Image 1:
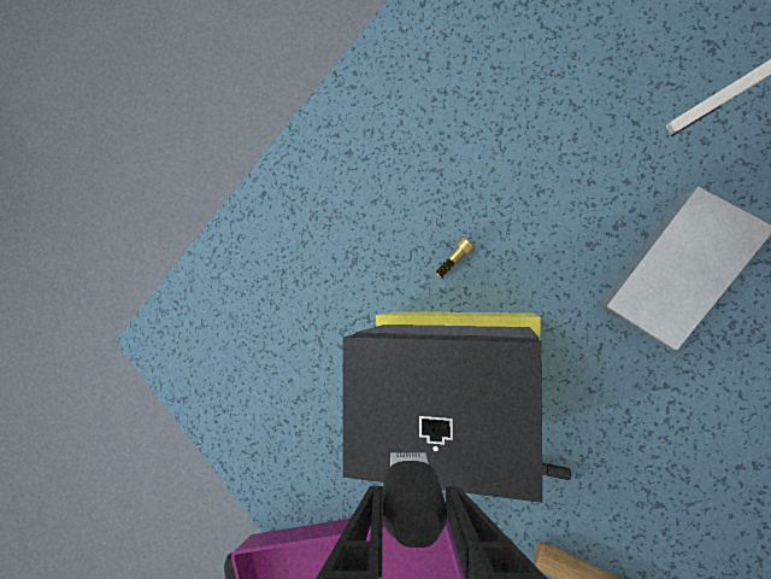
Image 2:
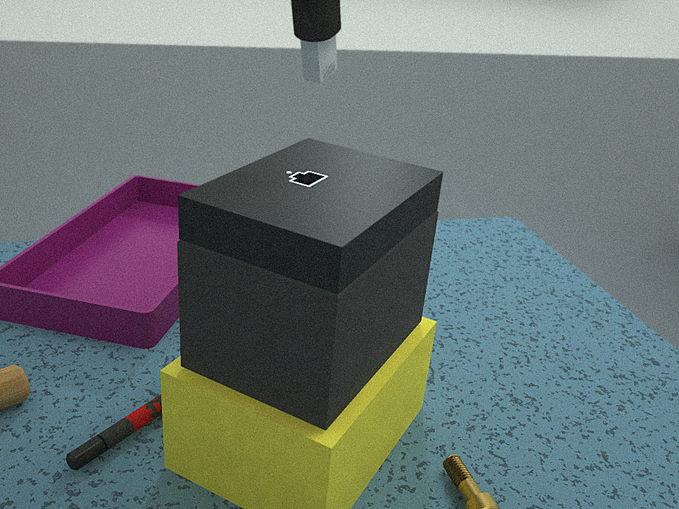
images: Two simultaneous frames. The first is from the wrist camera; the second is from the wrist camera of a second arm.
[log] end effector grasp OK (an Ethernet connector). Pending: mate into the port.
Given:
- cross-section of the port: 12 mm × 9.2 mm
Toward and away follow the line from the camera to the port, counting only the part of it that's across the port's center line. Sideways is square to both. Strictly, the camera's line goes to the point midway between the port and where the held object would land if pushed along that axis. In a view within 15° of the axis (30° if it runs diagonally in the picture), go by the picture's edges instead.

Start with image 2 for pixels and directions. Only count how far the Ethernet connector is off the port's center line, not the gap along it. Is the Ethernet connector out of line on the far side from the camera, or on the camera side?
On the far side from the camera, 3 mm.

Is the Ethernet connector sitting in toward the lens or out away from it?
out

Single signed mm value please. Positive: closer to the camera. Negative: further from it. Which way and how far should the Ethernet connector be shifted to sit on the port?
3

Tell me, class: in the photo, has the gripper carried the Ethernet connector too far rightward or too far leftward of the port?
It has carried it too far rightward.

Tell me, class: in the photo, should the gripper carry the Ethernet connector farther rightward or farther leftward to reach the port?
It should carry it farther leftward.

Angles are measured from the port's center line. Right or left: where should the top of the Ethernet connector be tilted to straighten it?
right

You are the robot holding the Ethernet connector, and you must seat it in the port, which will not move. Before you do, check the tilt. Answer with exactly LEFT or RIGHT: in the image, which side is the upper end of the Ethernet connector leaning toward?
LEFT

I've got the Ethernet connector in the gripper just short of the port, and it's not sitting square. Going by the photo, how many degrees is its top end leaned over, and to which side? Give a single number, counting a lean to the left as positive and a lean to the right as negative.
7.4°

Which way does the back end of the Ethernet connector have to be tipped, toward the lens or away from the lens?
Away from the lens

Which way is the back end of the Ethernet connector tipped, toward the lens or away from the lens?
Toward the lens
